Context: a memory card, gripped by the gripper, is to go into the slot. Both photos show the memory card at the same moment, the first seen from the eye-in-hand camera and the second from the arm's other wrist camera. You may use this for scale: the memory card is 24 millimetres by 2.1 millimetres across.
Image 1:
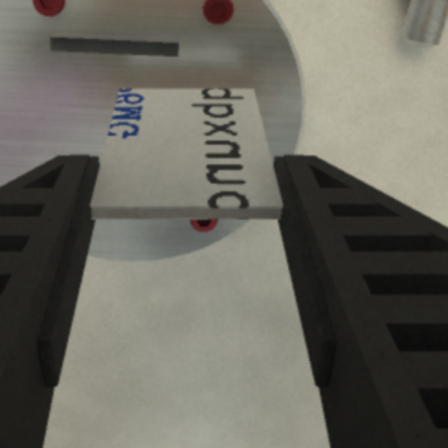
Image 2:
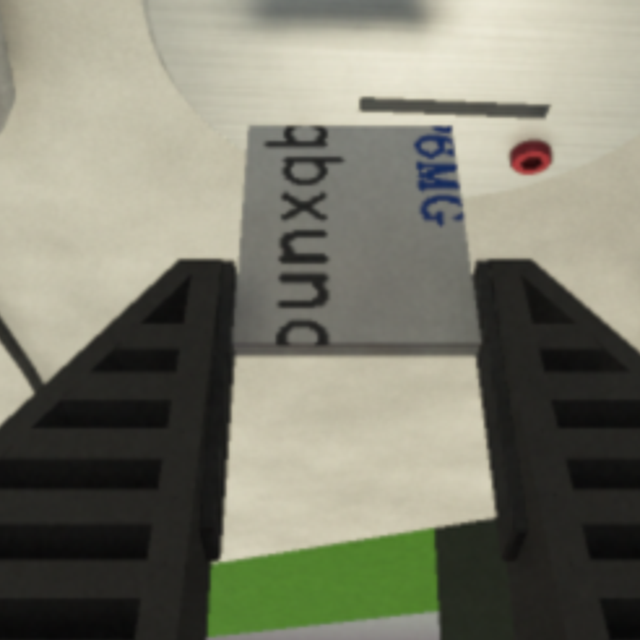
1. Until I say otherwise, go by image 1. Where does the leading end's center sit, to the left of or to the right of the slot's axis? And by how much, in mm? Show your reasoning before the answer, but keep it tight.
Leading end at (186, 93), slot at (114, 47)
Gap along the axis ≈ 9.3 mm
Pushed straight in, it lands at (186, 78)
Its miss has a component of 76.3 px right
Scale that way ≈ 5.16 px/mm
Offset = 76.3 / 5.16 = 14.8 mm
Answer: right, 14.8 mm

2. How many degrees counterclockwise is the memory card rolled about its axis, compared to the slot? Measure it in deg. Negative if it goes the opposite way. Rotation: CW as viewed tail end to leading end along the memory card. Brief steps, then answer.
Across its leading end, its midline runs from (119, 93) to (253, 93)
Matched to the slot, that would run from (119, 90) to (253, 96)
So it's rolled about 3° counterclockwise
Answer: 3

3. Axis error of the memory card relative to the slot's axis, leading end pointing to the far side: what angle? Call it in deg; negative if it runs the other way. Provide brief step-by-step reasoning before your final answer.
If it were straight, the memory card would be seen about 19° from end-on
It's seen about 28° from end-on
Its tail end leans 28 - 19 = 9° to the far side, so its leading end points to the near side
Answer: -9

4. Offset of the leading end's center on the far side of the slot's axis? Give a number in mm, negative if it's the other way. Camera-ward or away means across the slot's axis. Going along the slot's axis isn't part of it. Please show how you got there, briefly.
Image 1: leading end at (186, 93), slot at (114, 47)
Image 2: leading end at (349, 131), slot at (453, 108)
Let g be the gap along the axis, d the offset away from image 1's camera, and s the offset to the right in image 1
s ≈ 14.8 mm
In image 1 it looks 1.7 mm out along the axis: 0.27 g + 0.93 d - 0.26 s = 1.7
In image 2 it looks 1.3 mm out along the axis: 0.75 g - 0.61 d - 0.25 s = 1.3
Solving: g = 9.3 mm, d = 3.3 mm
Answer: 3.3
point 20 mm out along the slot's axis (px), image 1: (99, 77)
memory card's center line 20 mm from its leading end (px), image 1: (186, 158)
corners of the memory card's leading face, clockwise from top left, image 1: (119, 88), (253, 88), (253, 98), (120, 98)
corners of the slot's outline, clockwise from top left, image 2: (359, 96), (551, 104), (545, 119), (358, 111)
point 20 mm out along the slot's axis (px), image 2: (464, 237)
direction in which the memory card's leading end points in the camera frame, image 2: [0.00, -0.78, 0.62]
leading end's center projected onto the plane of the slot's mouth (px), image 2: (349, 72)
